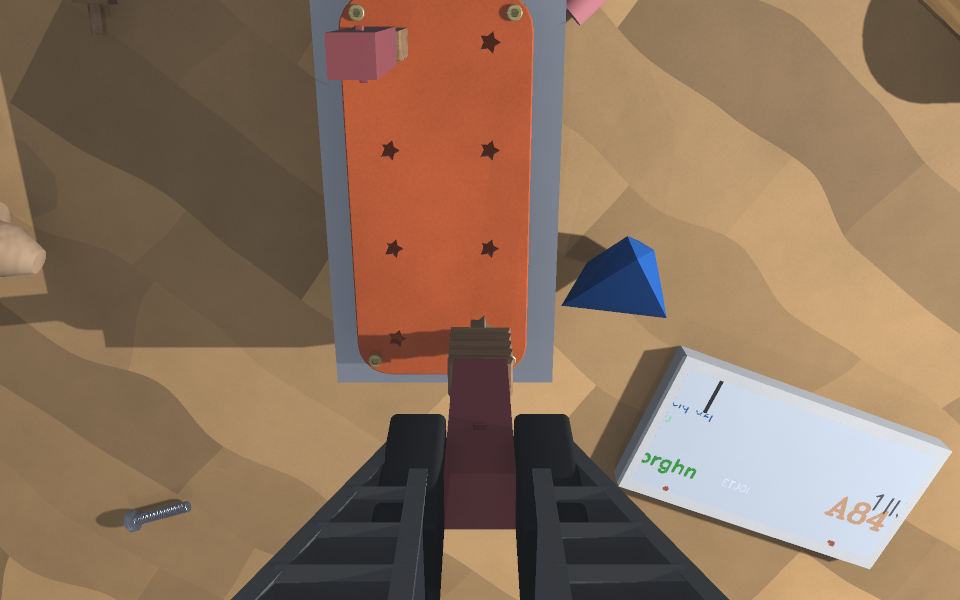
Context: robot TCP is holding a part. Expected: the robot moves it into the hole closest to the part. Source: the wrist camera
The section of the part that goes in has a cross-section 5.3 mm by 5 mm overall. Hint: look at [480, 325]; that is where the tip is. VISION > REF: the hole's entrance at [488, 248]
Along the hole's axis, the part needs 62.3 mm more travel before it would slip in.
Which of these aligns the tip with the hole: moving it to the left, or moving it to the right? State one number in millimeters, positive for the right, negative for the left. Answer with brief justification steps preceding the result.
Tip at [480, 325], hole at [488, 248]
Gap along the axis ≈ 62.3 mm
Pushed straight in, it lands at [480, 246]
Its miss has a component of 8.3 px to the left
Scale that way ≈ 3.25 px/mm
Offset = 8.3 / 3.25 = 2.6 mm
Answer: +2.6

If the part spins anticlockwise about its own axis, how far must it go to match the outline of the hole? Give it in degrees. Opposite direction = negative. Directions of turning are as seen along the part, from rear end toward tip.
0

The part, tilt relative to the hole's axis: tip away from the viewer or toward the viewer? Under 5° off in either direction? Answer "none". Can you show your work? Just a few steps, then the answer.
Tip at [480, 325]
50 mm back along its center line: [480, 430]
If it were straight, that would be at [480, 439]
The difference has a component of 9.6 px toward the viewer
At about 5.09 px/mm, that's 9.6 / 5.09 = 1.9 mm
Its rear end leans asin(1.9 / 50) = 2° that way, so its tip points away from the viewer
Answer: none
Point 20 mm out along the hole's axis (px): [489, 269]
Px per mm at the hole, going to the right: 3.3
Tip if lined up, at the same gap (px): [491, 328]
